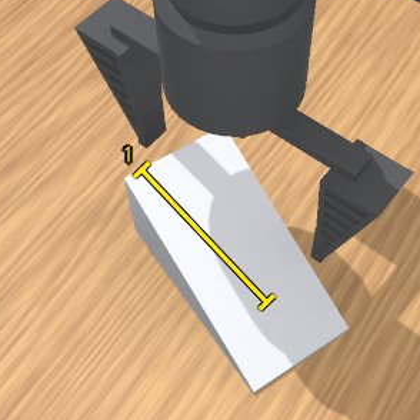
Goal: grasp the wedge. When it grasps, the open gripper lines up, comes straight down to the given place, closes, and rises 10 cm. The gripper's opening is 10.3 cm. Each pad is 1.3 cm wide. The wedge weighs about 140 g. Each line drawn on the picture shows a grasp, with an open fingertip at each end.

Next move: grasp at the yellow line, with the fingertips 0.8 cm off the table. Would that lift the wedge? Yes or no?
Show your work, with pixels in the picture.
Open fingertips: (141, 169) and (266, 302)
Way in: a finger hits the wedge at (279, 287).
Answer: No
